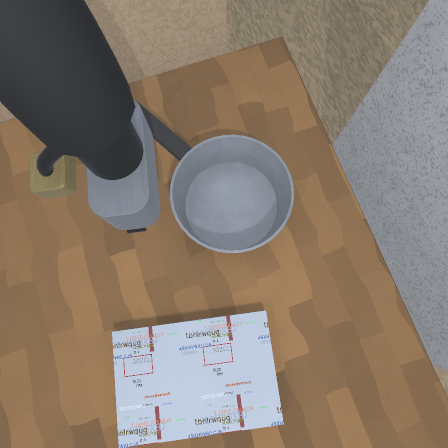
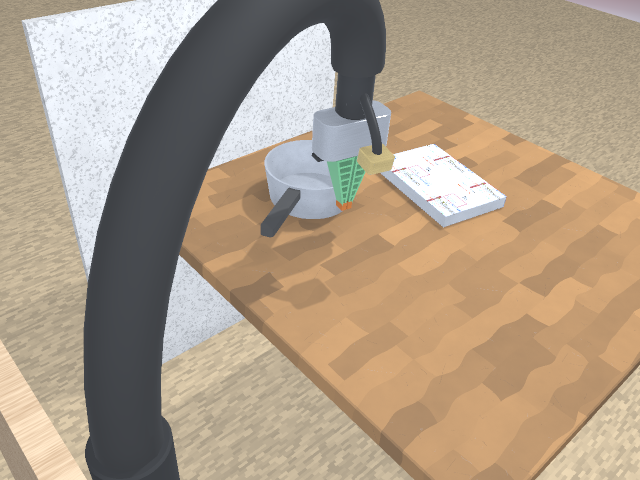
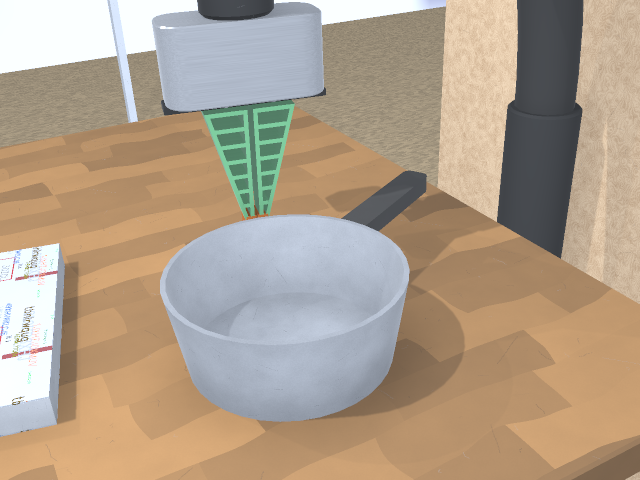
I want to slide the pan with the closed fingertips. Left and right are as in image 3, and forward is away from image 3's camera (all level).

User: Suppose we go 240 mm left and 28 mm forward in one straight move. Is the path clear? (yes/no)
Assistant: yes
